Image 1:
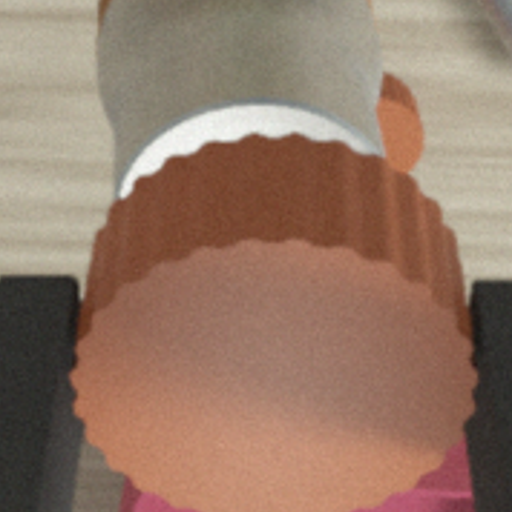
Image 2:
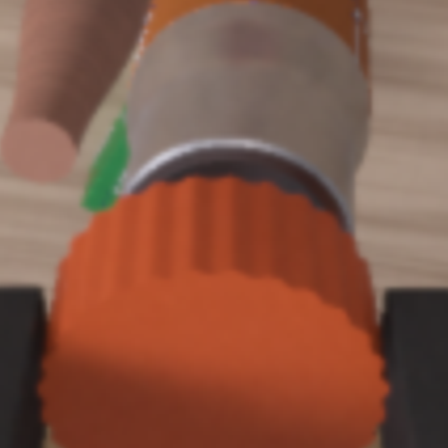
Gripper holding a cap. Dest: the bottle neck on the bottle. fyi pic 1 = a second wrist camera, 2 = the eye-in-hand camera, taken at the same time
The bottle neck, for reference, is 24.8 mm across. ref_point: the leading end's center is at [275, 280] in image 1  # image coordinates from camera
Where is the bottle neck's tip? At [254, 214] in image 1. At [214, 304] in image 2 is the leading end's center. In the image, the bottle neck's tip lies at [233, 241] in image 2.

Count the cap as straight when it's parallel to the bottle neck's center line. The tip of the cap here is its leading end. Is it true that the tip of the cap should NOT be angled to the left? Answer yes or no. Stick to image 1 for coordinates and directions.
no

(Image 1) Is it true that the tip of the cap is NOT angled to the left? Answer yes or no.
yes

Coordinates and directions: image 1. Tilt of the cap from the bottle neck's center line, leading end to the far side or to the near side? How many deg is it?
1.3° to the far side
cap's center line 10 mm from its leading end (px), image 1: [274, 366]
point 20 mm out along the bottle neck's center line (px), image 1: [270, 379]
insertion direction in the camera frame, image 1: [-0.08, -0.60, 0.79]
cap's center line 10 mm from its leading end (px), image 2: [213, 379]
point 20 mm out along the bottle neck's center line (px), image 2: [217, 381]
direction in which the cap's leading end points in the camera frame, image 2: [-0.01, -0.59, 0.81]
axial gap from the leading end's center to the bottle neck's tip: 9.2 mm
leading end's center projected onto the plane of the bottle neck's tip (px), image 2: [221, 244]
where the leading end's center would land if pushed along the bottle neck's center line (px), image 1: [267, 210]

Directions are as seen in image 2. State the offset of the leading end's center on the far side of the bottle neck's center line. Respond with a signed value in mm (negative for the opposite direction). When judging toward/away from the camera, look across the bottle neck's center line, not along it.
0.5
